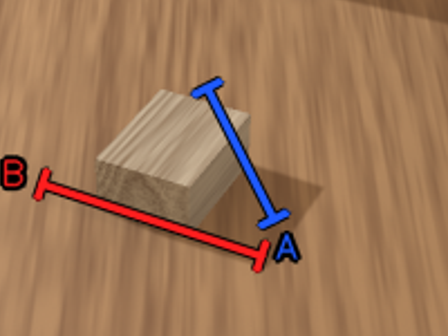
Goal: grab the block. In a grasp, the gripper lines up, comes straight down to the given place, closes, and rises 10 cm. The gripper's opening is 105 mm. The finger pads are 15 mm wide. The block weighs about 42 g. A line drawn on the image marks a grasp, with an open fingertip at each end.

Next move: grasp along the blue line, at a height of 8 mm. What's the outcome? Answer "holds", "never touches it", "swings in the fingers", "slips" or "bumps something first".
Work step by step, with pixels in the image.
Open fingertips: (207, 87) and (273, 219)
Way in: clear.
The fingers overlap it by 18 mm from their tips.
They meet a corner or a slope.
That's too steep for friction to hold.
Answer: slips
